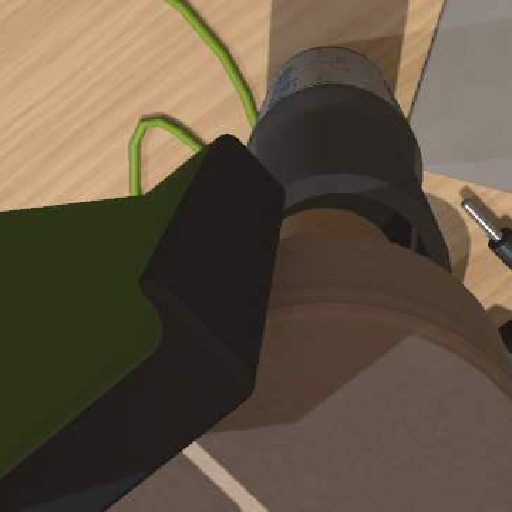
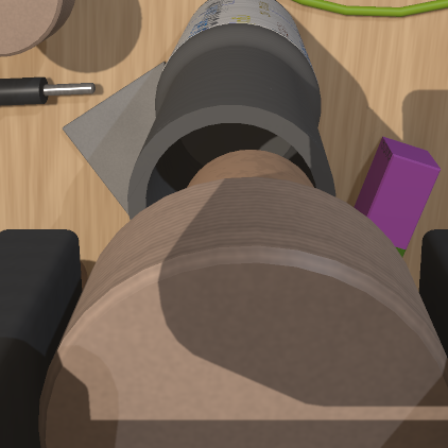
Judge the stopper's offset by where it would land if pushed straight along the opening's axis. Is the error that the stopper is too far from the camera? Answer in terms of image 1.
No
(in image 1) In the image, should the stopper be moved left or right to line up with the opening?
Right
